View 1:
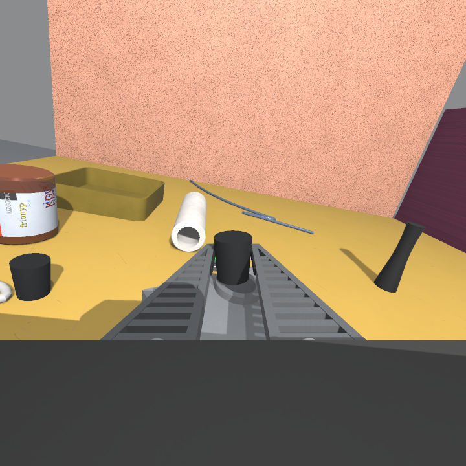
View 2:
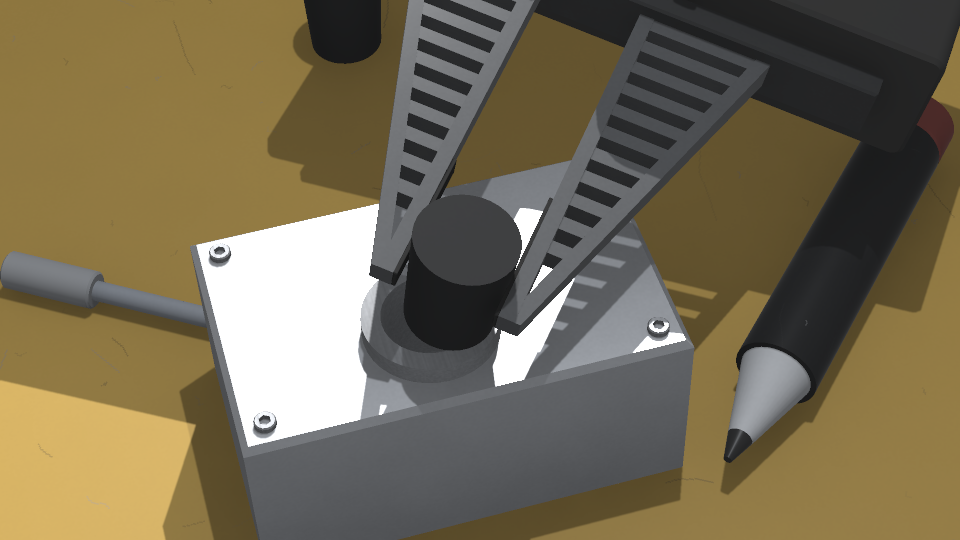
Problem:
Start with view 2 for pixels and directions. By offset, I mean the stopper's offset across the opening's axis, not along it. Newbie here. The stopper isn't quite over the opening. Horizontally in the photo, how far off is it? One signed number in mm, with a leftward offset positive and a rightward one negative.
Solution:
-3.7 mm
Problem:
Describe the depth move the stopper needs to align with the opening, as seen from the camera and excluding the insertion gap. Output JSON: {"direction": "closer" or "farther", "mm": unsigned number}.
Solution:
{"direction": "farther", "mm": 2.1}
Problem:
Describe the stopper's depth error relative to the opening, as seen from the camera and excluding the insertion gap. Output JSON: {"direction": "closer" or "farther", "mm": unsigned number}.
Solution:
{"direction": "closer", "mm": 2.1}
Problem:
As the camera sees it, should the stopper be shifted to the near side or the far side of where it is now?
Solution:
the far side
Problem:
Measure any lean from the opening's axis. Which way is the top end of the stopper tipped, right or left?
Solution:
It's tipped right.
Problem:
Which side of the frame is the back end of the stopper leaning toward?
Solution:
Right
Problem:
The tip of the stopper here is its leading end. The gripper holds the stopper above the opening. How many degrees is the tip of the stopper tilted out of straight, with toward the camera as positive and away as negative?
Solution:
-7°
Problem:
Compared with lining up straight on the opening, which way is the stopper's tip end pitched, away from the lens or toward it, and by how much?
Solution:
Away from the lens, 7°
